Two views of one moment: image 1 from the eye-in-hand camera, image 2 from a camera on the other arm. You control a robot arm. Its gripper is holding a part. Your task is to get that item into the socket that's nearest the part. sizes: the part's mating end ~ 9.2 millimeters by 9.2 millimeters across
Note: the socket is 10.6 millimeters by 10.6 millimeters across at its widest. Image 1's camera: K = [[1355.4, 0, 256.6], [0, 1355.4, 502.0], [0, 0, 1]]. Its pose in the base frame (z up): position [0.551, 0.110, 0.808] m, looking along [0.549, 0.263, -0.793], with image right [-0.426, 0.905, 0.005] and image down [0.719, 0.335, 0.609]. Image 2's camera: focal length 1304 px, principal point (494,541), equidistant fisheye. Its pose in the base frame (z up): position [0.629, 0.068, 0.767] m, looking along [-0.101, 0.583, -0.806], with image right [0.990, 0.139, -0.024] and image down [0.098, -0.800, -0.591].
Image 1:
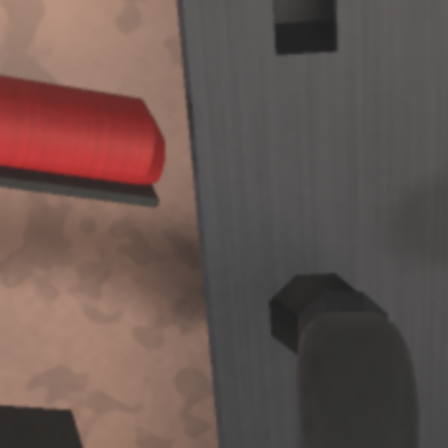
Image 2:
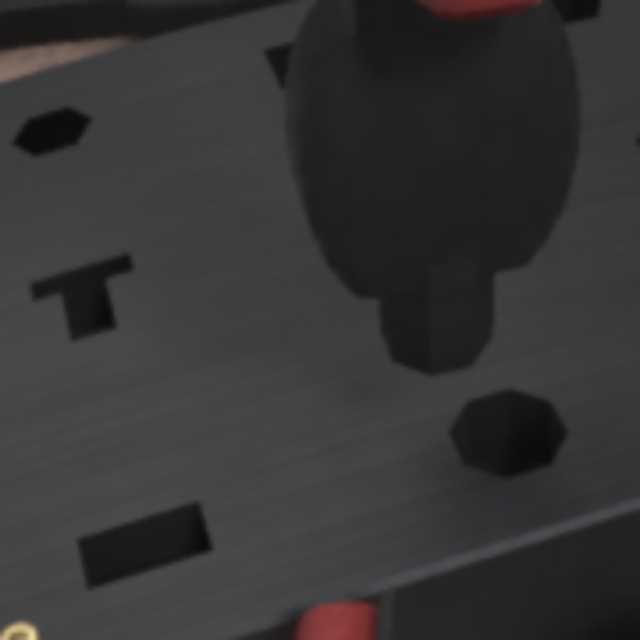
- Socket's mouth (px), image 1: (316,315)
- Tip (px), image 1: (342,327)
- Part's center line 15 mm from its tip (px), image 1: (349,413)
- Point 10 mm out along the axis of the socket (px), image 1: (320,362)
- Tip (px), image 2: (436,338)
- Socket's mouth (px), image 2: (508,432)
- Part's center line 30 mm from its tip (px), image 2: (431,47)
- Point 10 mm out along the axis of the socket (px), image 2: (506,359)
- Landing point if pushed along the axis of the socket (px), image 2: (444,432)
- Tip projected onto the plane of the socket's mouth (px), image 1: (336,269)

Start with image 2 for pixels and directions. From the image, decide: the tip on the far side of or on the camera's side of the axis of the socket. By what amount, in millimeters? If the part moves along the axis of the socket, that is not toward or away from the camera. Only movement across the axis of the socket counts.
0 mm

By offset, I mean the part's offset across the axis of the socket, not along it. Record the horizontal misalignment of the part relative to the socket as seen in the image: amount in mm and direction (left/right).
6 mm left

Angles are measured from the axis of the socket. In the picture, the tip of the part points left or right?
left

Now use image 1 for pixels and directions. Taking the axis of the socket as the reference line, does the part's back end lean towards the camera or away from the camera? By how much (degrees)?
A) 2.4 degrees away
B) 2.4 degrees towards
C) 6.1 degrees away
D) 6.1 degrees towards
A

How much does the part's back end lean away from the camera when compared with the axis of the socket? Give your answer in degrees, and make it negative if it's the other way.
2.4
